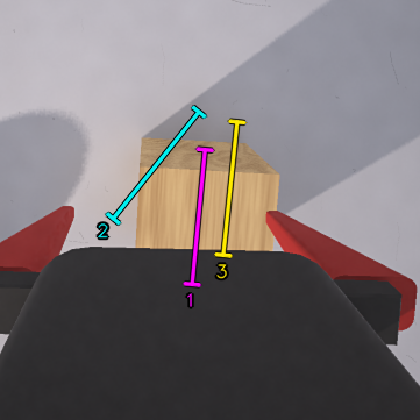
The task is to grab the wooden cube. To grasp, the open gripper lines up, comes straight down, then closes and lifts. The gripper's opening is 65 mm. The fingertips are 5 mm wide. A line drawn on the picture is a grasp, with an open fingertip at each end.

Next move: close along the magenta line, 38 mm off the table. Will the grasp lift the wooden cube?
Yes
